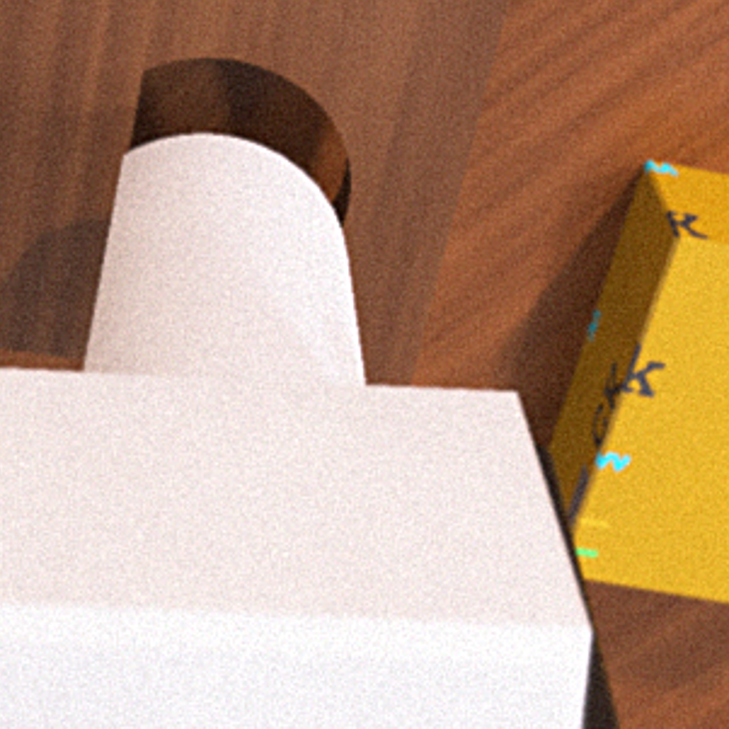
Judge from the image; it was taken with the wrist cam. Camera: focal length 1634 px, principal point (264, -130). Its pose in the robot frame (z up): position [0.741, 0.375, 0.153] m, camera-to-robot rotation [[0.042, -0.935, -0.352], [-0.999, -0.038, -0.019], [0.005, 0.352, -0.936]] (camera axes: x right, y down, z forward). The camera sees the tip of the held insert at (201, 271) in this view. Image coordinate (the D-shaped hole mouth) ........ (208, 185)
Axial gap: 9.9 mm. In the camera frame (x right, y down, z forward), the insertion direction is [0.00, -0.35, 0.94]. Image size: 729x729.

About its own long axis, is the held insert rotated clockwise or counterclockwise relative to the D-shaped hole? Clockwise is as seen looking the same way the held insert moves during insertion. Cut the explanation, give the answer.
counterclockwise

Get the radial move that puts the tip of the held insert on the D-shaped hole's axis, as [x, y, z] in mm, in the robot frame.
[2.7, -0.2, 0.0]

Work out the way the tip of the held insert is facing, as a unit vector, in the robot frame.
[-0.15, 0.00, -0.99]

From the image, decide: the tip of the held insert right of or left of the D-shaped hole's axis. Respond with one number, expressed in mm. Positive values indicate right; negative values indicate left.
-0.2

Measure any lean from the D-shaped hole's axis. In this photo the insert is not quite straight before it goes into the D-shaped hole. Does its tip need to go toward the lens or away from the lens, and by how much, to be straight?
Toward the lens, 9°

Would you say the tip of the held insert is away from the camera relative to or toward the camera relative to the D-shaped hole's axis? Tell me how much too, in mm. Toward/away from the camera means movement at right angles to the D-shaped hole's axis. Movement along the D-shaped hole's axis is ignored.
away, 2.7 mm

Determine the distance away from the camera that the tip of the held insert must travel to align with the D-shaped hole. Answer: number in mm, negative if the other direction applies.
-2.7
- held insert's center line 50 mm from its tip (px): (181, 657)
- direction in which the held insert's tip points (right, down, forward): [-0.01, -0.21, 0.98]
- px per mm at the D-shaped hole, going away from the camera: 9.3
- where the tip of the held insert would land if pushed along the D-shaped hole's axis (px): (205, 210)
